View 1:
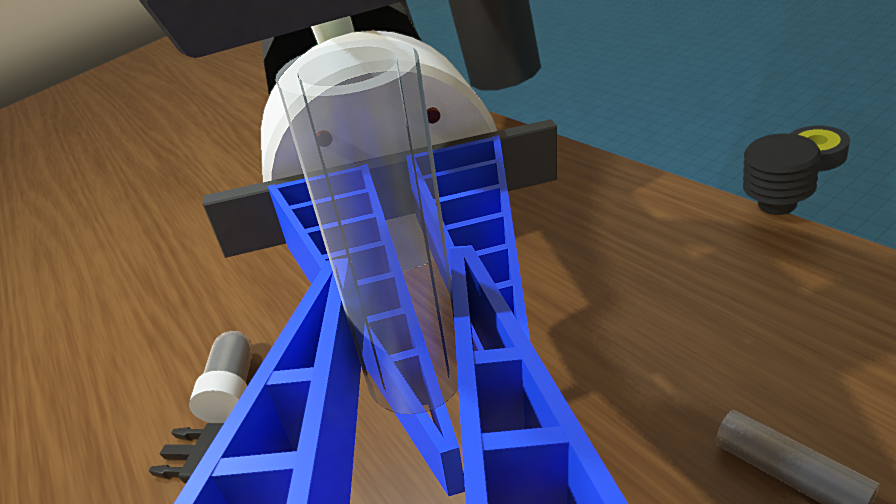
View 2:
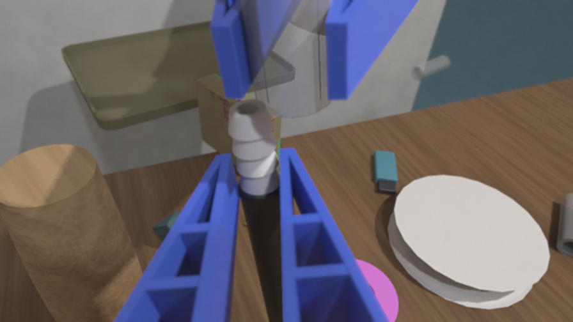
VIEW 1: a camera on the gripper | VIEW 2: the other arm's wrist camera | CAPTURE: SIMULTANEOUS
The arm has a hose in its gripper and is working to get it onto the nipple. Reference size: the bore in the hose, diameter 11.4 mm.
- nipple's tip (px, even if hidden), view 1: (488, 396)
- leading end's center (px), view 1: (415, 374)
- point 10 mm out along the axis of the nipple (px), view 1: (484, 355)
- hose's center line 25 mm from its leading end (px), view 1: (390, 259)
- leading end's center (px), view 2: (294, 97)
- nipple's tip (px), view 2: (247, 108)
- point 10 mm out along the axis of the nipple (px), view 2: (240, 68)
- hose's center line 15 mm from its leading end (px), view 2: (288, 28)
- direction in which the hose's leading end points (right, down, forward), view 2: [0.08, 0.78, 0.62]
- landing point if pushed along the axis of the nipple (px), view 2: (295, 115)
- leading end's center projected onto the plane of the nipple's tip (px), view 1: (419, 391)

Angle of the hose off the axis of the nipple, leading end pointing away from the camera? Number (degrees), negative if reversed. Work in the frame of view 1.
0

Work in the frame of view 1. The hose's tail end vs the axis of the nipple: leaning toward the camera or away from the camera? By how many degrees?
0°

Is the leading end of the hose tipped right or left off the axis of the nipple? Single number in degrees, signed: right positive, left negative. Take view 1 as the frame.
1

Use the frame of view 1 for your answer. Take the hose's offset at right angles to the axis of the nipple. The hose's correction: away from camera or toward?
Toward the camera.

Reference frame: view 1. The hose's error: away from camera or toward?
Away from the camera.
